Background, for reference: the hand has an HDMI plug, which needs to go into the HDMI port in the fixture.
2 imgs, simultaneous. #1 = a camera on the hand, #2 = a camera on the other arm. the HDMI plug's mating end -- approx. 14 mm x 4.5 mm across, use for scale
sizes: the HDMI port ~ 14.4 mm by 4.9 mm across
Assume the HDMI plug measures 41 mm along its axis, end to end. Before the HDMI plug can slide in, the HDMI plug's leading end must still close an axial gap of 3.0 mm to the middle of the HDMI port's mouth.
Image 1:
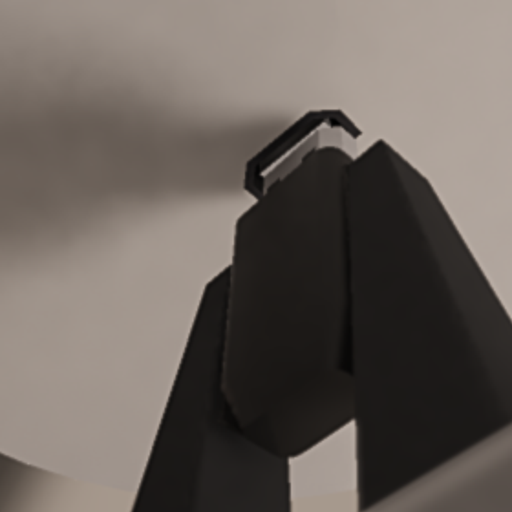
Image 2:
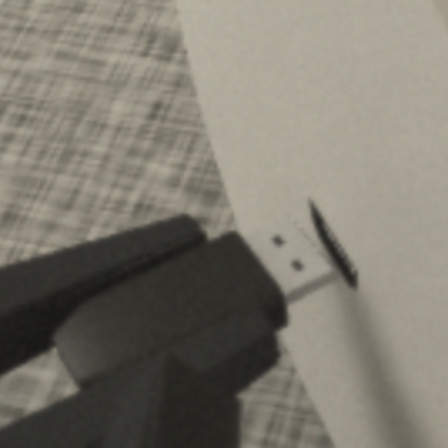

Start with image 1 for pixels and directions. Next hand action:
Tilt the HDMI plug's back end 5° right, pivoting on its tip. Twist it 5° clockwise, as seen from its back end. Shift the HDMI plug 0.8 mm left. Then slide it straight in.
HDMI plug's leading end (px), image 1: [303, 162]
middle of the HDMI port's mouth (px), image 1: [296, 154]
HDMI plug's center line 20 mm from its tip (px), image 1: [306, 263]
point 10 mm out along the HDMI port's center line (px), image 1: [304, 197]
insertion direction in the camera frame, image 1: [-0.14, -0.61, 0.78]
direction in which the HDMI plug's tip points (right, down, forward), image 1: [-0.05, -0.63, 0.77]
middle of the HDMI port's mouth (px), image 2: [333, 247]
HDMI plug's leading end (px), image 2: [313, 250]
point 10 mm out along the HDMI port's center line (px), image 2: [274, 270]
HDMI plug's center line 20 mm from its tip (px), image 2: [198, 308]
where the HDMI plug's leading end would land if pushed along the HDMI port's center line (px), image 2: [330, 243]
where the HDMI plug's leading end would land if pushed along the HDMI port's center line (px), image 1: [301, 150]
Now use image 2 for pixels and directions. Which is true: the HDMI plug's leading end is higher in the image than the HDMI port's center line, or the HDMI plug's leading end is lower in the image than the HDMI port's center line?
higher
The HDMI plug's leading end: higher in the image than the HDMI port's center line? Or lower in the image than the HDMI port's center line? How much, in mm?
0.7 mm higher
